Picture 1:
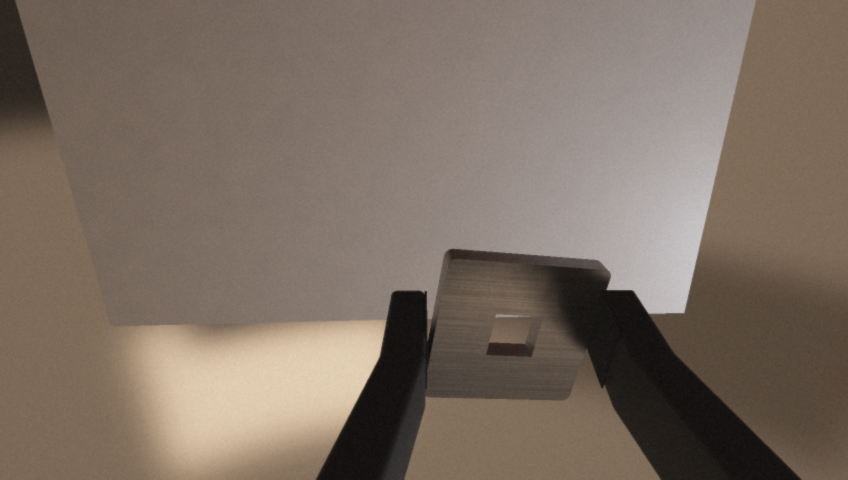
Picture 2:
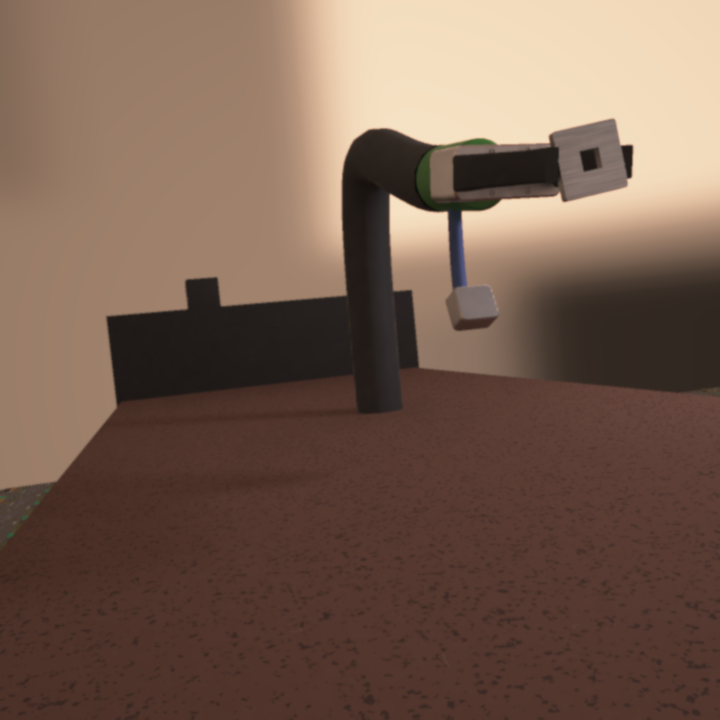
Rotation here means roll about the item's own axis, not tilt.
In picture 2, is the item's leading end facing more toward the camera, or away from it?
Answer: Toward

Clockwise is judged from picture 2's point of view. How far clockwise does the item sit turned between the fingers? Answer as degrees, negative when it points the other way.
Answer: -9

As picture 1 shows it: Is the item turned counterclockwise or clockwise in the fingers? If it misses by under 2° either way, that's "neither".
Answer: Clockwise

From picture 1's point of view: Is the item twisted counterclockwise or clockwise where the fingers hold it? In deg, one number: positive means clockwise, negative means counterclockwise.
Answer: 9
